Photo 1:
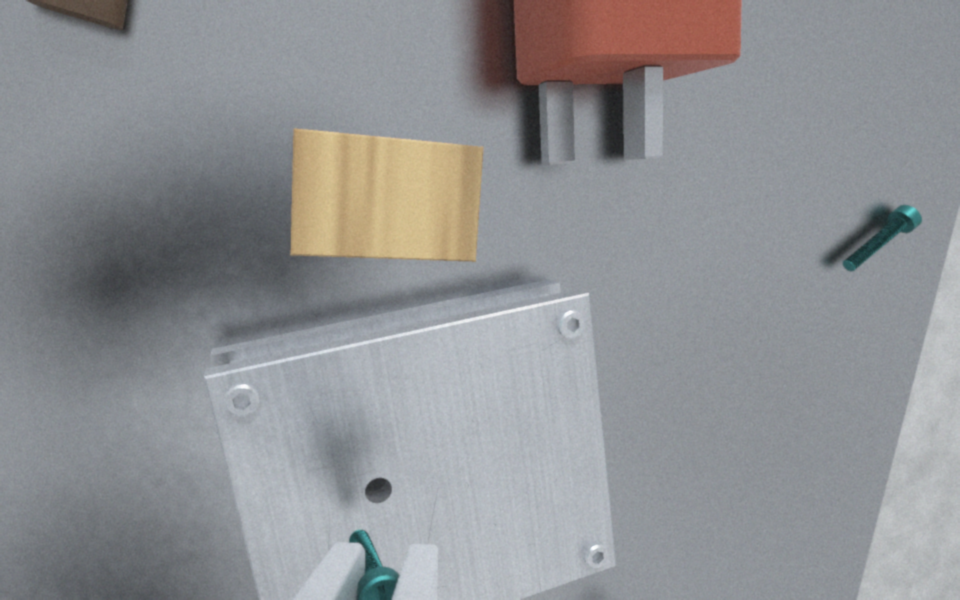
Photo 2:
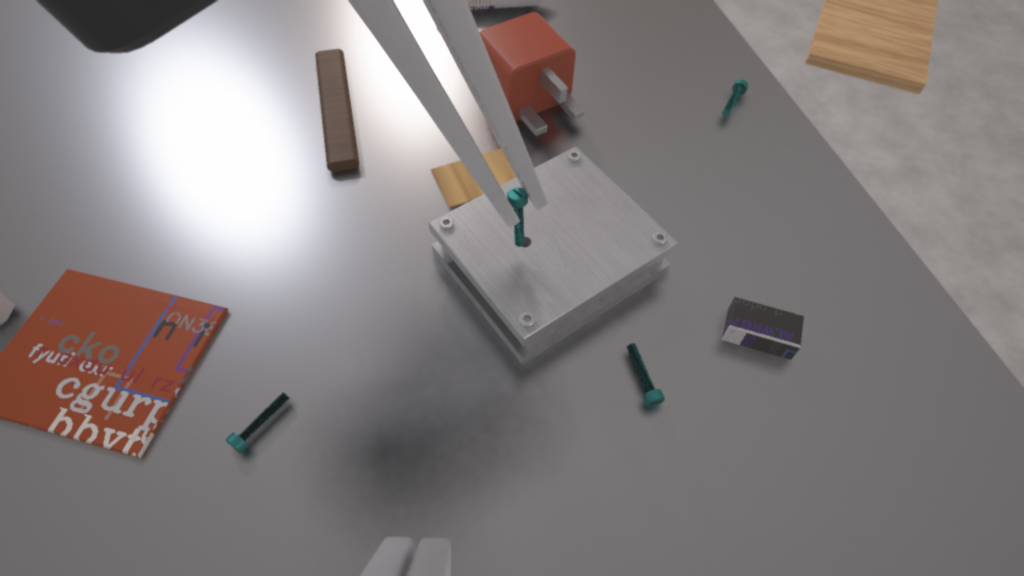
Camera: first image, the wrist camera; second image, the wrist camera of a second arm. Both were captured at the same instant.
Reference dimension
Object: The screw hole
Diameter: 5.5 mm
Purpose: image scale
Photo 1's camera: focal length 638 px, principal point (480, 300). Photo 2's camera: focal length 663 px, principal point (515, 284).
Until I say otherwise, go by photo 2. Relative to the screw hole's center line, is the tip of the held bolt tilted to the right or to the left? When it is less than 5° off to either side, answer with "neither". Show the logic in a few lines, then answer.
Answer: Tip at (519, 243)
20 mm back along its center line: (517, 204)
If it were straight, that would be at (520, 210)
The difference has a component of 3.2 px to the left
At about 2.75 px/mm, that's 3.2 / 2.75 = 1.2 mm
Its tail end leans asin(1.2 / 20) = 3° that way, so its tip points to the right
=> neither
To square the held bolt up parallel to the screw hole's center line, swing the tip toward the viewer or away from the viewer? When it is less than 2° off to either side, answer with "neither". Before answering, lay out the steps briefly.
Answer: Tip at (519, 243)
20 mm back along its center line: (517, 204)
If it were straight, that would be at (520, 210)
The difference has a component of 6.0 px away from the viewer
At about 2.11 px/mm, that's 6.0 / 2.11 = 2.8 mm
Its tail end leans asin(2.8 / 20) = 8° that way, so its tip points toward the viewer
=> Away
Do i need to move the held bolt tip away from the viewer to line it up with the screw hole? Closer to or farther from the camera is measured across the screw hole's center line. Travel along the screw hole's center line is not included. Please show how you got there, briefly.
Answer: Photo 2: tip at (519, 243), screw hole at (524, 241)
Photo 1: tip at (359, 539), screw hole at (378, 490)
Let g be the gap along the axis, d the offset away from photo 2's camera, and s the offset to the right in photo 2
s ≈ -1.9 mm
In photo 2 it looks -0.7 mm out along the axis: 0.61 g + 0.79 d = -0.7
In photo 1 it looks 6.9 mm out along the axis: 0.47 g - 0.61 d + 0.63 s = 6.9
Solving: g = 8.0 mm, d = -7.1 mm
=> Yes
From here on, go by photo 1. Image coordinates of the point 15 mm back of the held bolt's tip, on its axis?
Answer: (372, 573)
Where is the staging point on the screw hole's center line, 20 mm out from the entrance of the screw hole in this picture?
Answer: (397, 543)
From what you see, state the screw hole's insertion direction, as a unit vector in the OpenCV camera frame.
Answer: [-0.31, -0.17, 0.93]
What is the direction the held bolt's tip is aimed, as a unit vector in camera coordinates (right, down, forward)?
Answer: [-0.33, -0.02, 0.94]
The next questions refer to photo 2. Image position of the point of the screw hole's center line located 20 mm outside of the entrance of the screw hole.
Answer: (526, 209)
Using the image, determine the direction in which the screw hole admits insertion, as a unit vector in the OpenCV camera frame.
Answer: [-0.02, 0.56, 0.83]
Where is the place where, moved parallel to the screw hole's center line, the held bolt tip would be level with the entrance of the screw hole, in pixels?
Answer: (519, 255)
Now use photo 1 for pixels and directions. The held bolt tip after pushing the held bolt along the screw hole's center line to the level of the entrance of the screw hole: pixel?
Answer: (353, 518)
